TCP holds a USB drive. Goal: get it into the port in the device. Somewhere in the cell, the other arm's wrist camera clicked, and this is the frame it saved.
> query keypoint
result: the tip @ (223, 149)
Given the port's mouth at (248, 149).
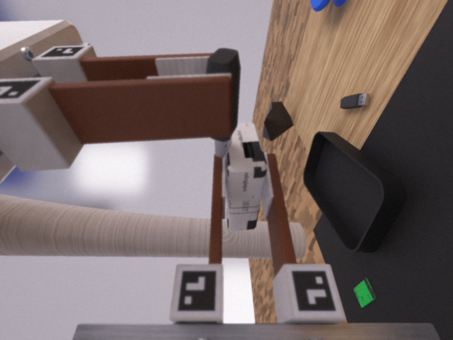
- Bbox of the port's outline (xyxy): [241, 141, 255, 158]
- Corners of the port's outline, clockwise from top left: (241, 142), (251, 141), (255, 157), (245, 158)
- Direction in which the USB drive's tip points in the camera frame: [-0.01, 0.65, 0.76]
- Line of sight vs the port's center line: 49 deg
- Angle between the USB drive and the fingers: 91 deg
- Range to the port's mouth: 11.2 cm
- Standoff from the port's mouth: 0 mm
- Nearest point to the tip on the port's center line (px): (248, 149)
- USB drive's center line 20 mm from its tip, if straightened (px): (223, 115)
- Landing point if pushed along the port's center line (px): (223, 150)

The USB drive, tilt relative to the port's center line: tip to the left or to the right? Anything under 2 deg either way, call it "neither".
neither

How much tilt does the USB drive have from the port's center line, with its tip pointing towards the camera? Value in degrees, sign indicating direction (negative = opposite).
-3

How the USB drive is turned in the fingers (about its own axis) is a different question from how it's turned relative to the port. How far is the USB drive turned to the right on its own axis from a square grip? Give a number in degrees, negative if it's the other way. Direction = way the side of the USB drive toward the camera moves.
-26

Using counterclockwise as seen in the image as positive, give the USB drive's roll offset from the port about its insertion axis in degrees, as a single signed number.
-26

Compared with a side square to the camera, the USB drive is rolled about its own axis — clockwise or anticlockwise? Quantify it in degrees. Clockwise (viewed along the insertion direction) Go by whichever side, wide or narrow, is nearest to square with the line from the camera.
23 deg clockwise

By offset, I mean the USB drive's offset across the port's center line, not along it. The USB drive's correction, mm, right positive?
13 mm

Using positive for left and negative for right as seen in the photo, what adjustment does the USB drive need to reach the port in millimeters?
-13 mm
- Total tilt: 3 deg
